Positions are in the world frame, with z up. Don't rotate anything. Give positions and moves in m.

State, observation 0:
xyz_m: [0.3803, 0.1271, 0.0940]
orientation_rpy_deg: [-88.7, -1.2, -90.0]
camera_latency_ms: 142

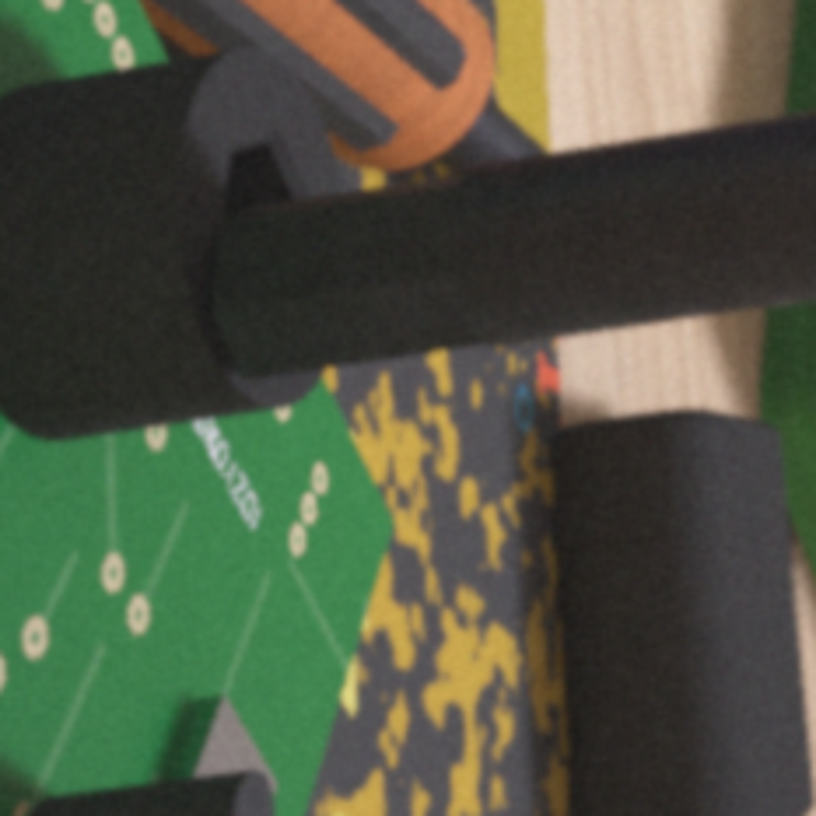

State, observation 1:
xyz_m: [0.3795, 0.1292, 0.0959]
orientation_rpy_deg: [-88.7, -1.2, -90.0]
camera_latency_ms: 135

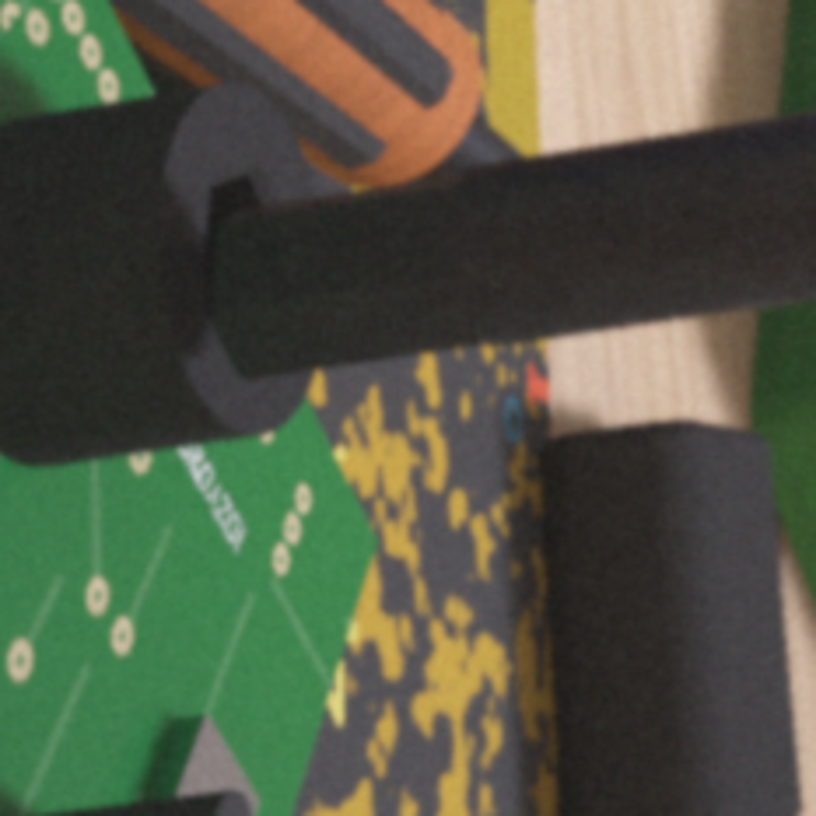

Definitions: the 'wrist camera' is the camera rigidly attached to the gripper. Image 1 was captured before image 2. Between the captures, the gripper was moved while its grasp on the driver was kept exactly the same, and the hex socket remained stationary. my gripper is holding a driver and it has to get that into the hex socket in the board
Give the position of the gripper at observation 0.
[0.3803, 0.1271, 0.0940]
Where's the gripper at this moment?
[0.3795, 0.1292, 0.0959]
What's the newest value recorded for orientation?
[-88.7, -1.2, -90.0]
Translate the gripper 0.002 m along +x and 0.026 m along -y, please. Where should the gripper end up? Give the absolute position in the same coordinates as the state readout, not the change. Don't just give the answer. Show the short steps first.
Now at [0.3795, 0.1292, 0.0959]
Move by [0.0020, -0.0260, 0.0000]
x: 0.3795 + 0.0020 = 0.3815
y: 0.1292 - 0.0260 = 0.1032
z: 0.0959 + 0.0000 = 0.0959
So: [0.3815, 0.1032, 0.0959]
